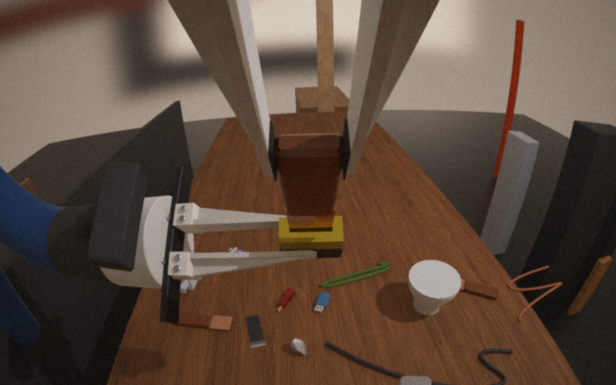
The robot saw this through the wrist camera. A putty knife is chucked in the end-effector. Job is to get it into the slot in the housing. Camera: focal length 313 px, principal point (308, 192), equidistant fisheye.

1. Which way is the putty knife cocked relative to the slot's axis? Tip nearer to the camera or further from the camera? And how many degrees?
0°
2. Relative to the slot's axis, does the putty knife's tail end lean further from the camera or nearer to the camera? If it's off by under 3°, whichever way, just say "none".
none
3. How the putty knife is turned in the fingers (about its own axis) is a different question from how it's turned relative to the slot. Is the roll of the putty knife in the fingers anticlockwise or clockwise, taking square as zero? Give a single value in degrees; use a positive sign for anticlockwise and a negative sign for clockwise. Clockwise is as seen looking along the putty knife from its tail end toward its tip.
0
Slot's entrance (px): (310, 229)
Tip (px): (310, 226)
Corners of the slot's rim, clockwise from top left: (289, 226), (332, 225), (332, 231), (289, 232)
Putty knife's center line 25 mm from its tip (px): (310, 212)
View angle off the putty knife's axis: 17°
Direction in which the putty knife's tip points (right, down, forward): [0.01, 0.40, 0.92]
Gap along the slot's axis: 7.4 mm
